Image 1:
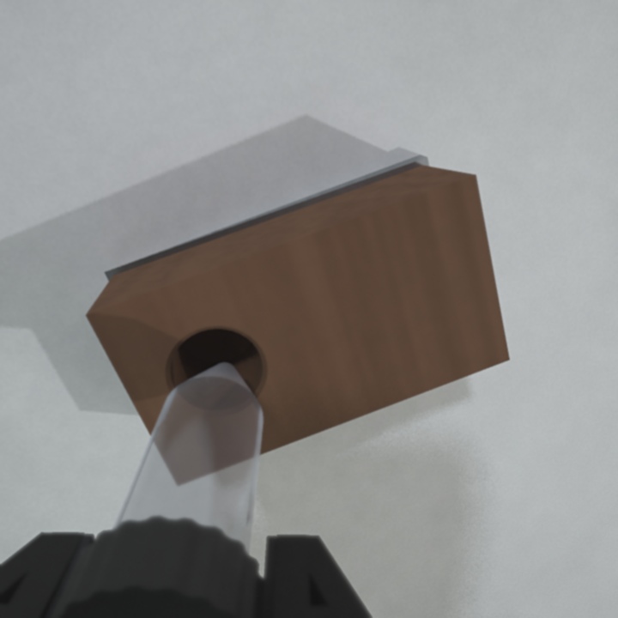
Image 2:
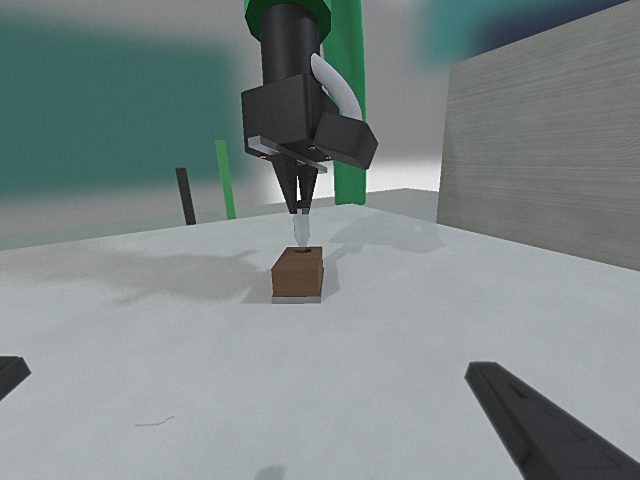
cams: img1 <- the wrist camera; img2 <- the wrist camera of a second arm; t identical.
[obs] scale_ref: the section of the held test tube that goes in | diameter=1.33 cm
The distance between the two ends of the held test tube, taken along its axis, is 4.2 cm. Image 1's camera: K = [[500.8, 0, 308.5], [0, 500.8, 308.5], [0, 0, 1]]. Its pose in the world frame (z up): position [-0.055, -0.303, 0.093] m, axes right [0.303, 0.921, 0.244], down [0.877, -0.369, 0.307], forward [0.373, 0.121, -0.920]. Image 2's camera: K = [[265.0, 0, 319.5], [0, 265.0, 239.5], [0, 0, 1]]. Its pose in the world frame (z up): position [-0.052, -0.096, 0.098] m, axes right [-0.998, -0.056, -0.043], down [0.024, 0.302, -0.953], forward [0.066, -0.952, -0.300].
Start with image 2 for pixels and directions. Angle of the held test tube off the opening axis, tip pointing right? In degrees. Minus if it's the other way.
0

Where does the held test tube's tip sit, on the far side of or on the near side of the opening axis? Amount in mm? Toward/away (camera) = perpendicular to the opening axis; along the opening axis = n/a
near side, 1.2 mm

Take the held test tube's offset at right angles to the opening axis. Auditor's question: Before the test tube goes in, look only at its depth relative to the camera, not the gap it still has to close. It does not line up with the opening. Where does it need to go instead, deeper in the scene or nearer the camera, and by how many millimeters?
Deeper in the scene, 1.2 mm

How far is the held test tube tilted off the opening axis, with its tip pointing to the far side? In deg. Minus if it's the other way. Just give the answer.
-10
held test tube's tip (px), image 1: (225, 371)
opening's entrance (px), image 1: (217, 372)
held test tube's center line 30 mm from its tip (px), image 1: (185, 529)
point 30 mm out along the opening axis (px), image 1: (217, 509)
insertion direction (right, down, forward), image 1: [-0.17, -0.34, 0.93]
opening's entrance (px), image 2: (303, 250)
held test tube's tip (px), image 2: (303, 250)
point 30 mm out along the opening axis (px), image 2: (301, 216)
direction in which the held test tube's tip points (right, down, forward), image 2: [0.05, 1.00, 0.06]
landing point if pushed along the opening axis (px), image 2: (303, 251)
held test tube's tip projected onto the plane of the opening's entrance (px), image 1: (225, 370)
